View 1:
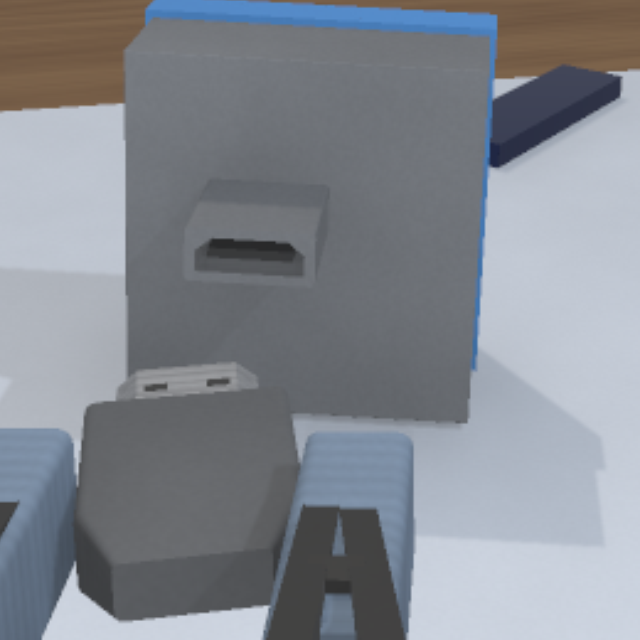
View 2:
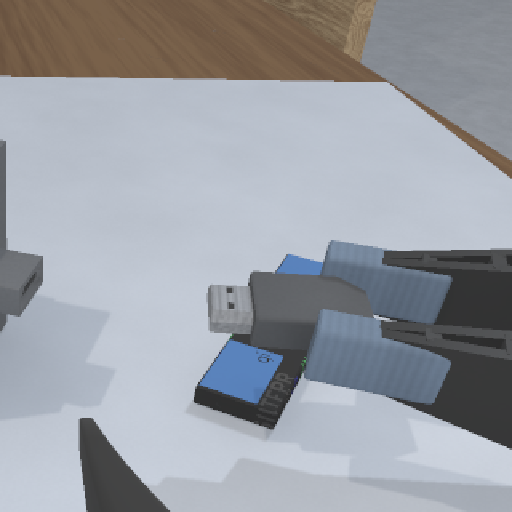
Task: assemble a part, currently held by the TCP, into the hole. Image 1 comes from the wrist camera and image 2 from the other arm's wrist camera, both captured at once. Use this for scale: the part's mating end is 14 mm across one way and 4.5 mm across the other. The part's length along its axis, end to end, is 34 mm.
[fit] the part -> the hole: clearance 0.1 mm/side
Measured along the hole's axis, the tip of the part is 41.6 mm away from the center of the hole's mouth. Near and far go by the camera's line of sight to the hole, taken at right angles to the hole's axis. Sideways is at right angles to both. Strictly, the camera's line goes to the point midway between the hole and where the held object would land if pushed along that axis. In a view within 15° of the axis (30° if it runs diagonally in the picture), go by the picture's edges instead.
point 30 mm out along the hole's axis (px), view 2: x=155, y=310
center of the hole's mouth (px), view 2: x=31, y=286
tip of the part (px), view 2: x=209, y=305
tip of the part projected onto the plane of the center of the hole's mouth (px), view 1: x=249, y=227
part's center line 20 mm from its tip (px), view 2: x=301, y=311

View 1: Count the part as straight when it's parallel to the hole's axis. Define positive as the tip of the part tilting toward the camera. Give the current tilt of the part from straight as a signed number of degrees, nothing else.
-5
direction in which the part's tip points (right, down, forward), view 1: [-0.18, -0.25, 0.95]
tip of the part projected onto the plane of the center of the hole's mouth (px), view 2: x=31, y=270

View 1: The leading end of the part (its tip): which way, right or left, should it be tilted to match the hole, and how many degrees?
Right, 11°

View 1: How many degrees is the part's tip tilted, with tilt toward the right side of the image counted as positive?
-11°
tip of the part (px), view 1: x=187, y=385
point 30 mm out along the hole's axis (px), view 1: x=207, y=367
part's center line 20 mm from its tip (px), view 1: x=190, y=490

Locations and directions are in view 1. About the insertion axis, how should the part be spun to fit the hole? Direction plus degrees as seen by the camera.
CW 3°
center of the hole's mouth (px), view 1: x=249, y=257

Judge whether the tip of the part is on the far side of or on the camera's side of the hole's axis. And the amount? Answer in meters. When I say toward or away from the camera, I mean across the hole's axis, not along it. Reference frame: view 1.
0.0039 m to the camera's side

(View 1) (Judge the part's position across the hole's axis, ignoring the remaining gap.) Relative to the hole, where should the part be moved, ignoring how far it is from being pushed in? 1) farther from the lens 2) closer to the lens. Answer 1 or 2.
1

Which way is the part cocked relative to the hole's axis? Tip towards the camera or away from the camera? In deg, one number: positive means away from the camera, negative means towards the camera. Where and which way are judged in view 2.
-9

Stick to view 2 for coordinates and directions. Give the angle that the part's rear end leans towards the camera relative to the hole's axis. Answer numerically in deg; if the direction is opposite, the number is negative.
-9
